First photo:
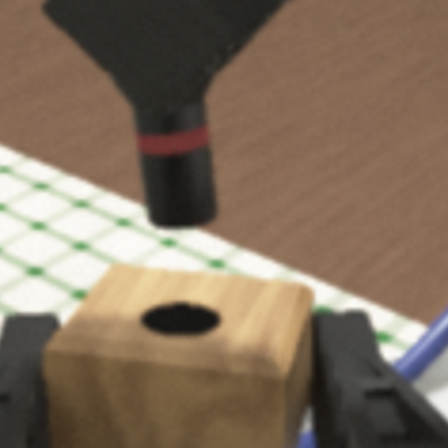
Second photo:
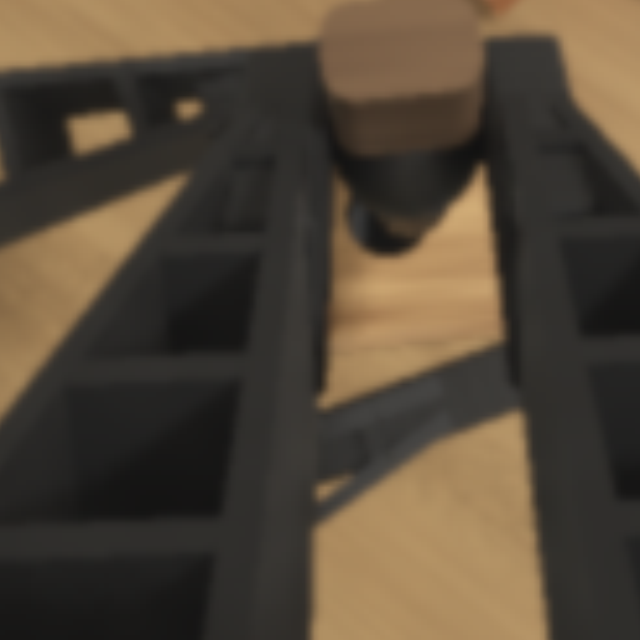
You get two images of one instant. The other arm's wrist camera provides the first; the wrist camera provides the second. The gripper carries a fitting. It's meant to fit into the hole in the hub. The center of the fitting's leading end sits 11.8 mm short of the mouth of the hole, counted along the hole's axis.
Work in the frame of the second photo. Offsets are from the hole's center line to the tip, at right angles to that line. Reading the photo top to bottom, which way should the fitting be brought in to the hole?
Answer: Toward the bottom

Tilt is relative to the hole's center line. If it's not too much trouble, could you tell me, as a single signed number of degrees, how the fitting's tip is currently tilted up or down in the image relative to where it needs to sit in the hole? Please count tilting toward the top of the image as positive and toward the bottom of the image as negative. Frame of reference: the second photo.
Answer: -7°

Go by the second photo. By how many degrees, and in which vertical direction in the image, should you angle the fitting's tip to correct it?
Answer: 7° up
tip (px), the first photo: [183, 219]
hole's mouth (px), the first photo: [181, 319]
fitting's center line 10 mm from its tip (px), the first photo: [173, 139]
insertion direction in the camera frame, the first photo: [0.00, 0.97, 0.26]
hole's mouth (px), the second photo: [387, 213]
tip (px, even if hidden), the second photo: [411, 195]
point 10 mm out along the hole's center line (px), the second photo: [385, 204]
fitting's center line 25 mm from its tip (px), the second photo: [407, 132]
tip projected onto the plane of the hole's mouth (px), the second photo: [412, 206]
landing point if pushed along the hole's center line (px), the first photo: [182, 308]

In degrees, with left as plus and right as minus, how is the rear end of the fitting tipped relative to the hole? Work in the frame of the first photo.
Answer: +7°

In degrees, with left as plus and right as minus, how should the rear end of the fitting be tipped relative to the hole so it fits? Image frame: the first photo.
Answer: -7°
